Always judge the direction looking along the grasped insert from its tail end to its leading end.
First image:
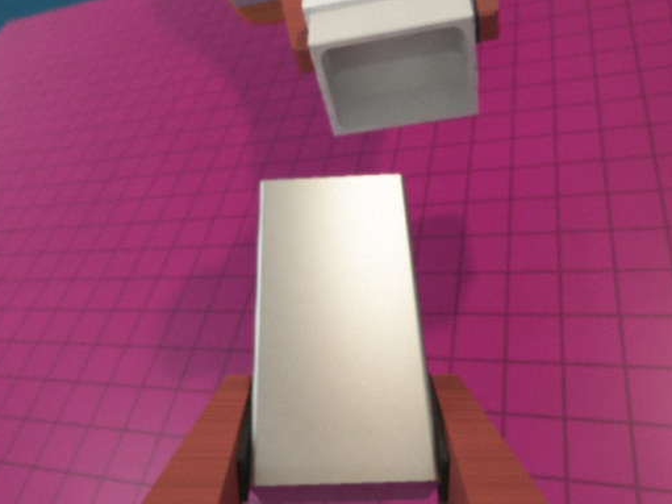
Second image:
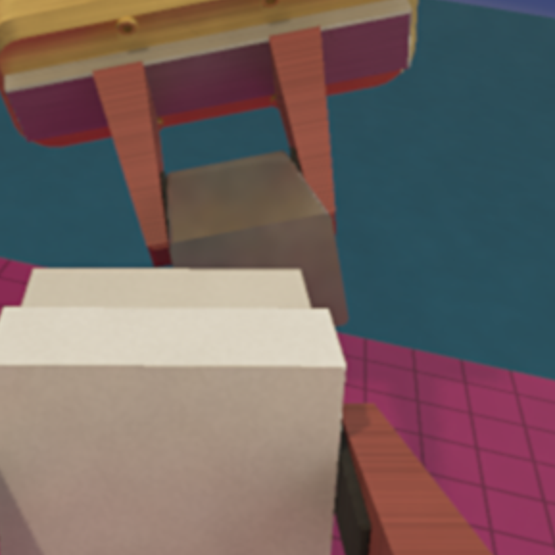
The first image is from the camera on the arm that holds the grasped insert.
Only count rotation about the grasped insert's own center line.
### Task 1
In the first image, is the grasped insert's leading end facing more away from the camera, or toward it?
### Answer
away
